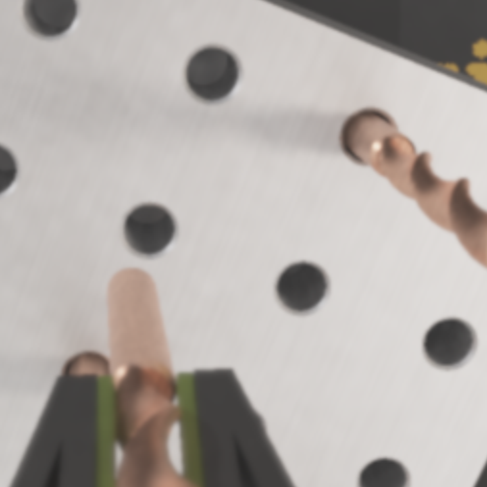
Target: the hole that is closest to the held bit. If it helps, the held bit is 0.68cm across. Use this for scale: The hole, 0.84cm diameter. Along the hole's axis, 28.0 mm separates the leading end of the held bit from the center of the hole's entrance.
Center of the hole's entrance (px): (149, 230)
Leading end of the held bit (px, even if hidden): (131, 290)
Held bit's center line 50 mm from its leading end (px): (150, 436)
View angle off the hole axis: 15°
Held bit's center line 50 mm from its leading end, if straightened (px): (132, 453)
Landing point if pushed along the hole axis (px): (131, 237)
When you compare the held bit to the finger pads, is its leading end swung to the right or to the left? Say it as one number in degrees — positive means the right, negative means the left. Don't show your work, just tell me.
-2
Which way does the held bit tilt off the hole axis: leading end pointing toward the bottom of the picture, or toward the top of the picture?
Down
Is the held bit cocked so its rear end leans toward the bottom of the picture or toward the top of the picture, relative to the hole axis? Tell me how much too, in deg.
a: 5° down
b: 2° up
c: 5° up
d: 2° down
b
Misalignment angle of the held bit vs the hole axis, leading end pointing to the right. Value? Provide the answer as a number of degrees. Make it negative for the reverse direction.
-2
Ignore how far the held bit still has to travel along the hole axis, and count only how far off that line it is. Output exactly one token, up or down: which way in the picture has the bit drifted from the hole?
down
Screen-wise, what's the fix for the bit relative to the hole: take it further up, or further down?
Take it further up on the screen.
